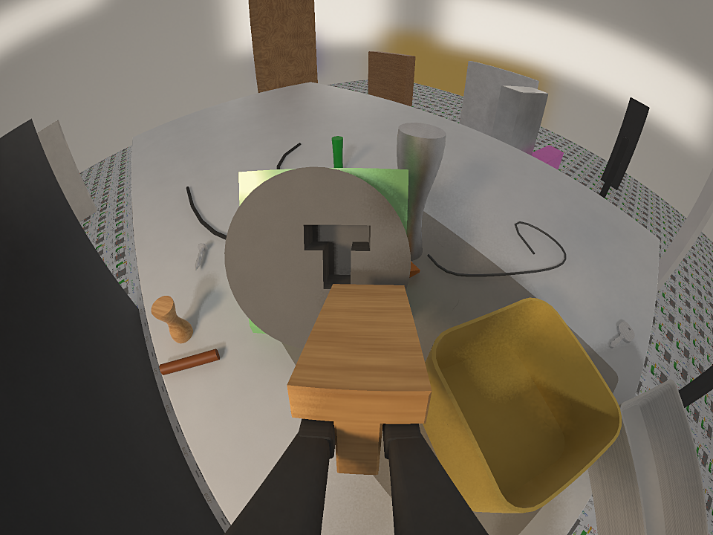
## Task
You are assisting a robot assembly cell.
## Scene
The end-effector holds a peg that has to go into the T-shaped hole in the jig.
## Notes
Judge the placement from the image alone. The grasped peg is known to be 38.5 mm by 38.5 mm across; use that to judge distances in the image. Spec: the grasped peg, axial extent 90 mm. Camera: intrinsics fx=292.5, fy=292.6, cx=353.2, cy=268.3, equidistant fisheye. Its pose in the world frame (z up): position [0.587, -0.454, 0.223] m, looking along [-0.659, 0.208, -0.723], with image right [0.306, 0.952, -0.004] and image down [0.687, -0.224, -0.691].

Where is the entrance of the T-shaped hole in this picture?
[336, 257]
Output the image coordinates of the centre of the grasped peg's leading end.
[368, 316]
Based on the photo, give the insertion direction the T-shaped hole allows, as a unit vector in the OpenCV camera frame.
[0.03, -0.26, 0.97]
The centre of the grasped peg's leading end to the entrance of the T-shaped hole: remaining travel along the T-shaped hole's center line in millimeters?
Unclear from nearly end-on: probably 25 to 45 mm. A look from the side would settle it.
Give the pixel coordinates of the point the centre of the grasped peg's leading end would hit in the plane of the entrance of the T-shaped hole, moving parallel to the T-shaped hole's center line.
[367, 295]
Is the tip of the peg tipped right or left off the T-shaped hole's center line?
Right
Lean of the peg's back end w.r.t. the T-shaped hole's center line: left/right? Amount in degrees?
Left, 3°
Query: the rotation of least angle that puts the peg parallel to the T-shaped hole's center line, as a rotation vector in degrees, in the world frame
[-1, 1, 2]
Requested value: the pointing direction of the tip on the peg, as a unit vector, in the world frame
[-0.79, 0.33, -0.52]
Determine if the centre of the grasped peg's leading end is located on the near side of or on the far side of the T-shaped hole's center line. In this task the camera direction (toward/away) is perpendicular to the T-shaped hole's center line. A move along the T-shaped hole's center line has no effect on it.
Far side
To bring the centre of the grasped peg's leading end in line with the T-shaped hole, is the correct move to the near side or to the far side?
Near side
